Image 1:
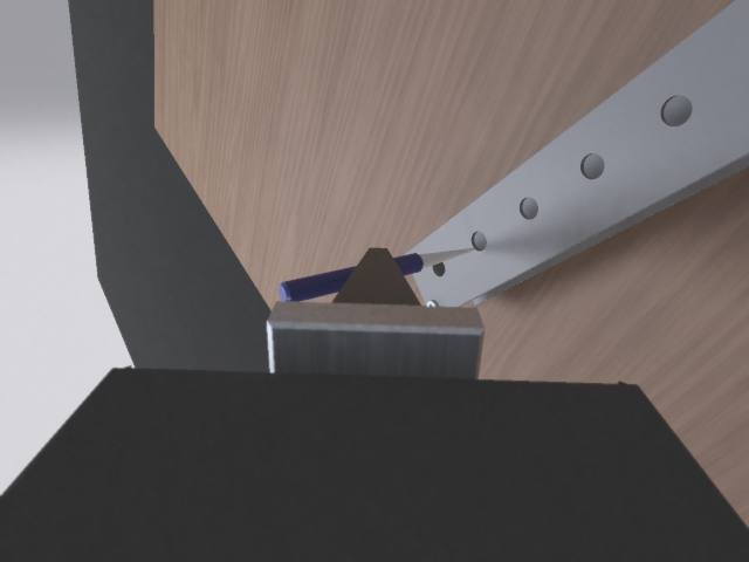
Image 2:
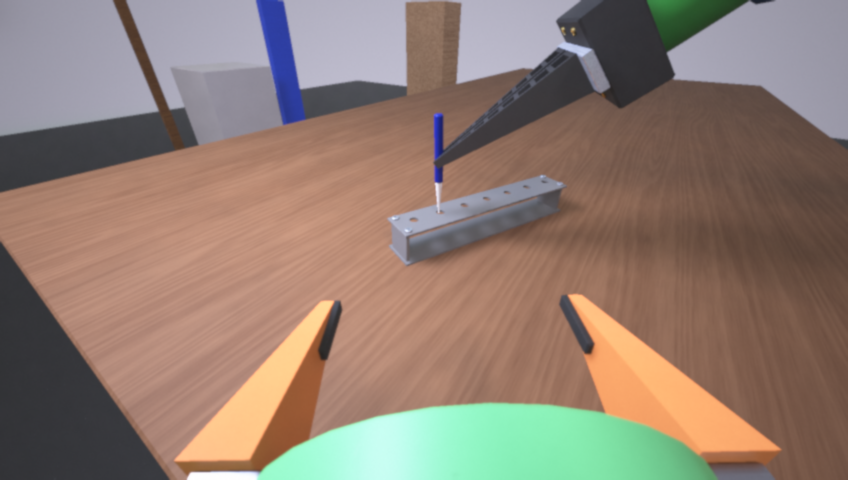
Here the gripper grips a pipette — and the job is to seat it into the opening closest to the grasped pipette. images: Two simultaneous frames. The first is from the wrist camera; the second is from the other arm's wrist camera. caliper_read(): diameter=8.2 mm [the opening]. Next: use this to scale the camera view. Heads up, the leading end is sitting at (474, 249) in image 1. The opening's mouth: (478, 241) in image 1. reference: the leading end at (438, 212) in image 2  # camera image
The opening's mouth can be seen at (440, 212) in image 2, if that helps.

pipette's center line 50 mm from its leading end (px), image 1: (374, 272)
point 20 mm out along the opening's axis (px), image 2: (441, 192)
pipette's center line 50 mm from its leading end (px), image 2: (438, 159)
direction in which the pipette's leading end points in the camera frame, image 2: [0.02, 0.84, 0.54]
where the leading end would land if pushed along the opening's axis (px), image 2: (438, 213)
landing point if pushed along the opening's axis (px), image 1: (476, 248)
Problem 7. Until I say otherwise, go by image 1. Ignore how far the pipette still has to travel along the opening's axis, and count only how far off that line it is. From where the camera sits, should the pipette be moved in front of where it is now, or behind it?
in front
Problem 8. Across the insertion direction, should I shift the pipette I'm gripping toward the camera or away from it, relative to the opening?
I should shift it toward the camera.
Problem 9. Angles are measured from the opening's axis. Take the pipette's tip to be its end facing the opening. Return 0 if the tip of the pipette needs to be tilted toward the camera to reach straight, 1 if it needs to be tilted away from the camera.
1
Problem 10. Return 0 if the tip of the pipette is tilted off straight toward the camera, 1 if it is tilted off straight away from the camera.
0
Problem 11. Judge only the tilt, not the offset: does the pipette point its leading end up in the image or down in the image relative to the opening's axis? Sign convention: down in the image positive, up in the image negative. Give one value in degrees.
1
